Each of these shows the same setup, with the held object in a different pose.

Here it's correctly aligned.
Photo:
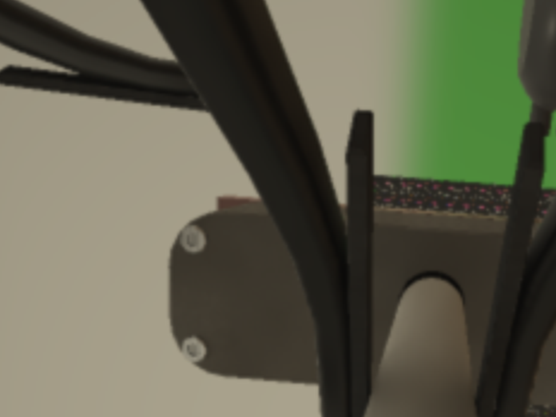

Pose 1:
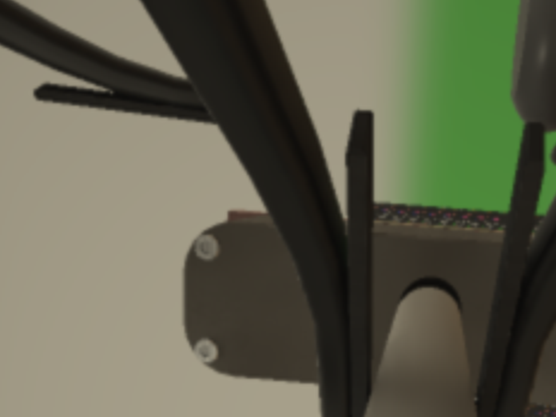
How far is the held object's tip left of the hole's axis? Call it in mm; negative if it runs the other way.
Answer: 0
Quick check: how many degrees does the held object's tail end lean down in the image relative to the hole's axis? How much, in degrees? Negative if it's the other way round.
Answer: 0.2
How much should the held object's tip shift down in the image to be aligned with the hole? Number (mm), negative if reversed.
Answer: 0
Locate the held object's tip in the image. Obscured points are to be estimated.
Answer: (427, 320)
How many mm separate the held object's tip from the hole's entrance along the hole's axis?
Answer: Unclear when looking along the axis: roughly 12 to 30 mm. A look from the side would settle it.

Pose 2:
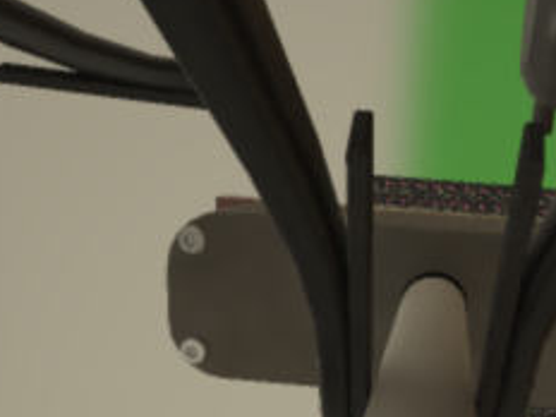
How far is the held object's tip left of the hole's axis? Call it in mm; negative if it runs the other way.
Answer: 0
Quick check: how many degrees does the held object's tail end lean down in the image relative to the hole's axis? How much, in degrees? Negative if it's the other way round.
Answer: 0.1
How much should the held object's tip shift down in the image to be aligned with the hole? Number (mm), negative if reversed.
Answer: 0
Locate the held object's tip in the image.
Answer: (432, 310)
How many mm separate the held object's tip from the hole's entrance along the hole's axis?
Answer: Unclear when looking along the axis: roughly 0 to 17 mm. A look from the side would settle it.

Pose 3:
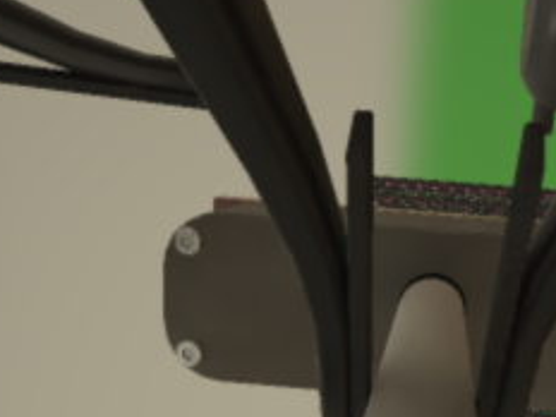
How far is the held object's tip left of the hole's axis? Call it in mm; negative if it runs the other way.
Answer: 0
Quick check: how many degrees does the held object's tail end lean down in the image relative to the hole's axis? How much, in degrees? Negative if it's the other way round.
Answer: -0.1
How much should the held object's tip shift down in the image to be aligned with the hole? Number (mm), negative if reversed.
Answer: 0
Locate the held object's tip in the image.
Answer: (430, 311)
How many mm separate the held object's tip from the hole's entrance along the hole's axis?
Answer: Unclear when looking along the axis: roughly 0 to 15 mm. A look from the side would settle it.

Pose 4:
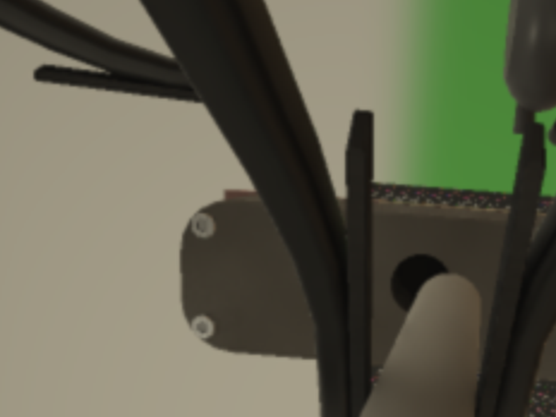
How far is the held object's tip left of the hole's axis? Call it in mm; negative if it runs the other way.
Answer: -6
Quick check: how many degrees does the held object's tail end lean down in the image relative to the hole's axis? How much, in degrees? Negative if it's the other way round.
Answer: 1.3
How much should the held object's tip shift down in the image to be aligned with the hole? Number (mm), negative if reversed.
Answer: -1
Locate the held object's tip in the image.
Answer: (448, 306)
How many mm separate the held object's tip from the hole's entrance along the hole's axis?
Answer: Unclear when looking along the axis: roughly 18 to 36 mm. A look from the side would settle it.
